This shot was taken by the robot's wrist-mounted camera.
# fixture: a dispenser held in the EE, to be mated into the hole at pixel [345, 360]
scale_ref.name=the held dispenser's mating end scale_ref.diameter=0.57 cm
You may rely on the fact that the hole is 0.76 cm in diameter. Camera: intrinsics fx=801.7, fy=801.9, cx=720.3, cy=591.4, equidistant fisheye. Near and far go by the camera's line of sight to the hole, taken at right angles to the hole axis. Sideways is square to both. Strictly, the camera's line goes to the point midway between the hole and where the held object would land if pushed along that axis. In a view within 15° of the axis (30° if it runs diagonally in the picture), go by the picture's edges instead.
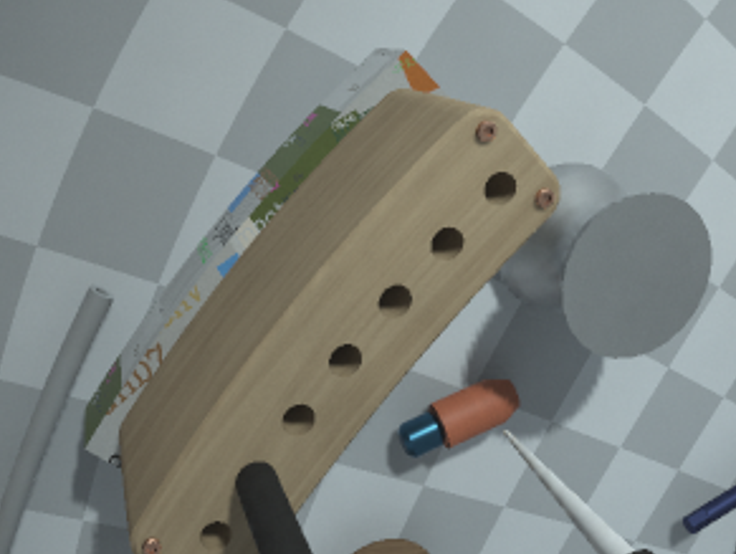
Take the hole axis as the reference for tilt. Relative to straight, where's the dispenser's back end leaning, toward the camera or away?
It's leaning away from the camera.
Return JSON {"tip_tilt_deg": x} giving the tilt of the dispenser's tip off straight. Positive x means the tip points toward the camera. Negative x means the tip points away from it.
{"tip_tilt_deg": 4}
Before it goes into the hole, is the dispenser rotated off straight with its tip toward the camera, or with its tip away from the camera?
It's rotated with its tip toward the camera.
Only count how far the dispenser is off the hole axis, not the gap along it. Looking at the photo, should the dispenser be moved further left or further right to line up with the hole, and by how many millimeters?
Further left, 15 mm
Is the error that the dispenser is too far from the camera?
Yes
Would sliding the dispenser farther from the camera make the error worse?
Yes
